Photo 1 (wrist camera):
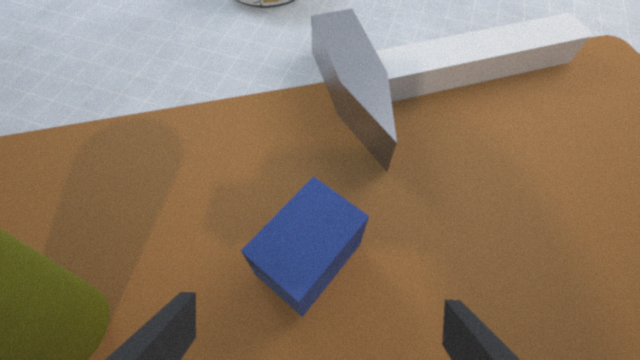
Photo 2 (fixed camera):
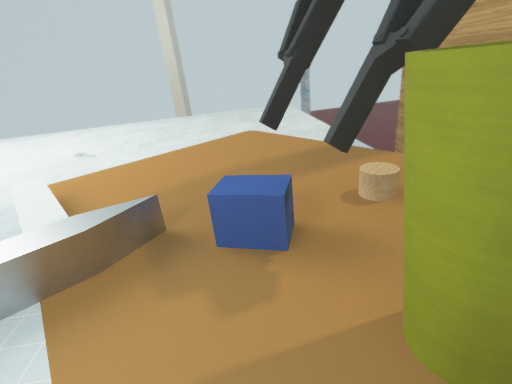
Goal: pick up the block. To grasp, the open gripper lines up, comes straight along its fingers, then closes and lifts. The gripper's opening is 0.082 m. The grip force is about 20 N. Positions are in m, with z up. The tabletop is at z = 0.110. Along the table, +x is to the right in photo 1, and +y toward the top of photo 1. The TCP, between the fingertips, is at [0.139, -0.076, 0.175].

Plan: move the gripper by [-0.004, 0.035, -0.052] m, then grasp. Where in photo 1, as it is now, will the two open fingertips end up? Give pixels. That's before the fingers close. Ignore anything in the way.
[230, 258] and [390, 263]

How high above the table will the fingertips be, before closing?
0.013 m

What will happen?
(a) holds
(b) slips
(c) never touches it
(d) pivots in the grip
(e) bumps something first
a

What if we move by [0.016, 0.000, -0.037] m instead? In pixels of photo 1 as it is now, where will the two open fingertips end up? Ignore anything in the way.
[259, 329] and [452, 335]

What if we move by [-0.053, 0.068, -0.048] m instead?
[148, 198] and [296, 202]
